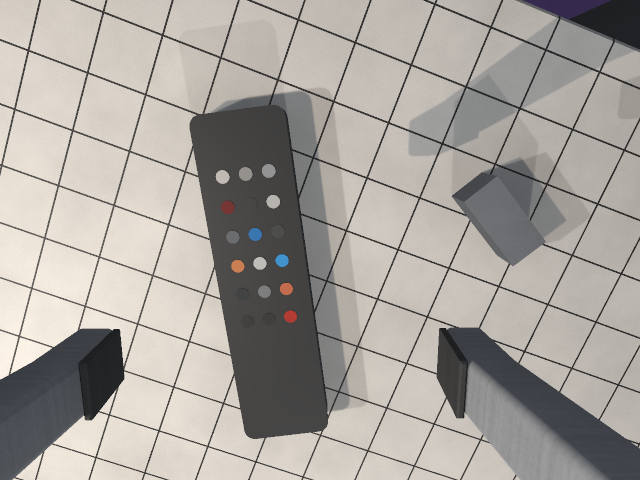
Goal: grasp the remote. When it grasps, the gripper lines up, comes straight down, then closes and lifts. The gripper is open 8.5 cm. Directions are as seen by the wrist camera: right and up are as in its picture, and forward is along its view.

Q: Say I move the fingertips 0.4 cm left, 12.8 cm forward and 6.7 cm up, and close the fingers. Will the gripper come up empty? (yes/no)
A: yes
